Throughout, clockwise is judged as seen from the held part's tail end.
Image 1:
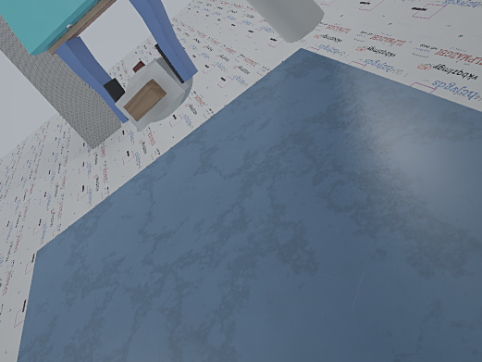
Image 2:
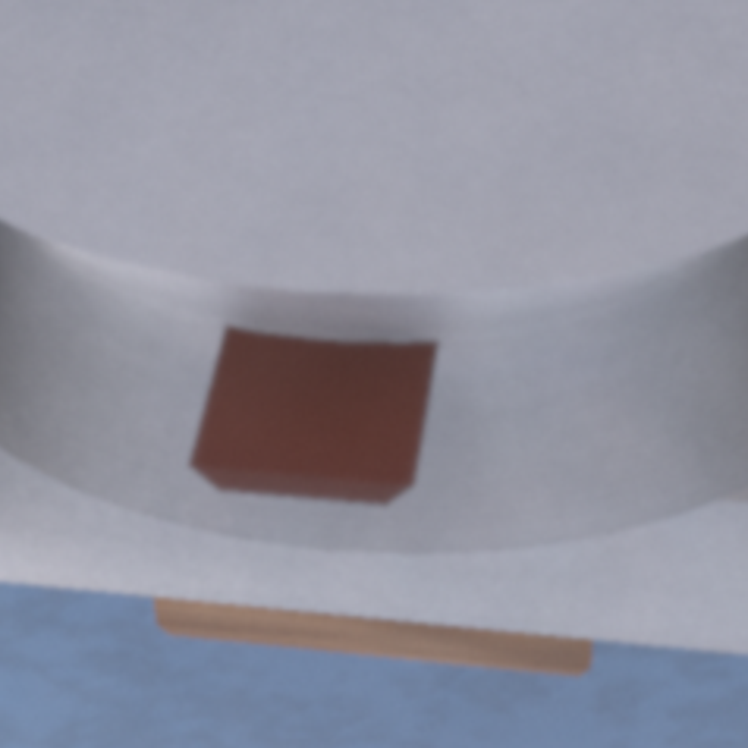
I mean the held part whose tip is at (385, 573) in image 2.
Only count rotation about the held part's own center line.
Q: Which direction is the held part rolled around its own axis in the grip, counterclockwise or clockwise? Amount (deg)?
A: 9° clockwise
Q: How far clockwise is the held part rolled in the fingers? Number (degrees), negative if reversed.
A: 9
